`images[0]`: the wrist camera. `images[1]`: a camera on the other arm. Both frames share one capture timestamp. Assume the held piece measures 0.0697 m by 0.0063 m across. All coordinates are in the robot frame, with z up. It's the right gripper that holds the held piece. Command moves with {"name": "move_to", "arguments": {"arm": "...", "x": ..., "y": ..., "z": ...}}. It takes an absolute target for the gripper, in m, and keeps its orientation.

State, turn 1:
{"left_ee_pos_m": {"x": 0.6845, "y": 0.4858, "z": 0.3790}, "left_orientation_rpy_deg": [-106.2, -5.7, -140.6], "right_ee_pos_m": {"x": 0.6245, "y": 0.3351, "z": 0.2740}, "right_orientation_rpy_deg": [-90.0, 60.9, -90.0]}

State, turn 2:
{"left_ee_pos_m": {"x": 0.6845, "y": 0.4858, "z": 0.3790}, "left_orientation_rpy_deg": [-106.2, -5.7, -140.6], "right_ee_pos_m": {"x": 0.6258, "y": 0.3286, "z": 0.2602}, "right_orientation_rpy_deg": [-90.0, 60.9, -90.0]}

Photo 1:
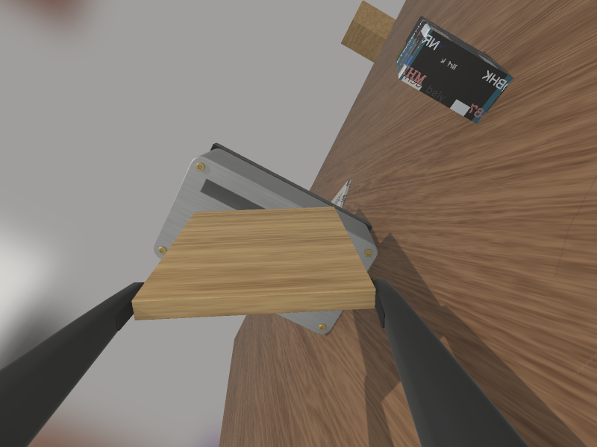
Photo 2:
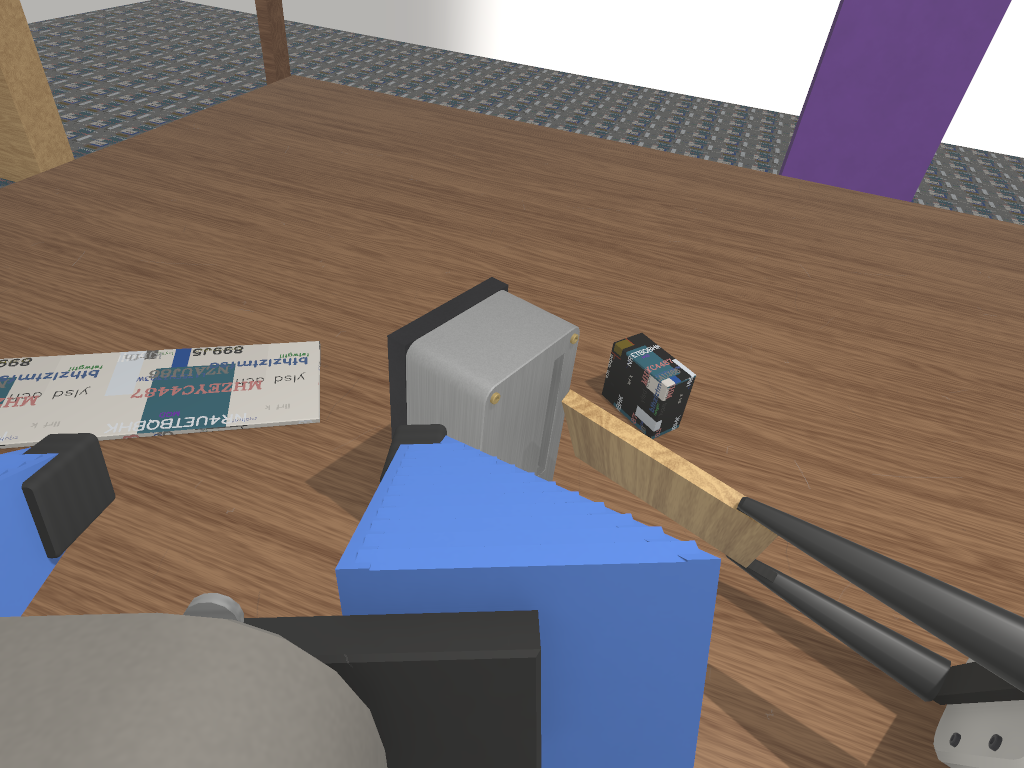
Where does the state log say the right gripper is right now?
{"x": 0.6258, "y": 0.3286, "z": 0.2602}
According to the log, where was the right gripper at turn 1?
{"x": 0.6245, "y": 0.3351, "z": 0.2740}
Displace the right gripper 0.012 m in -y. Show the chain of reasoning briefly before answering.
Now at {"x": 0.6258, "y": 0.3286, "z": 0.2602}
Move by {"x": 0.0000, "y": -0.0120, "z": 0.0000}
x: 0.6258 + 0.0000 = 0.6258
y: 0.3286 - 0.0120 = 0.3166
z: 0.2602 + 0.0000 = 0.2602
Final answer: {"name": "move_to", "arguments": {"arm": "right", "x": 0.6258, "y": 0.3166, "z": 0.2602}}
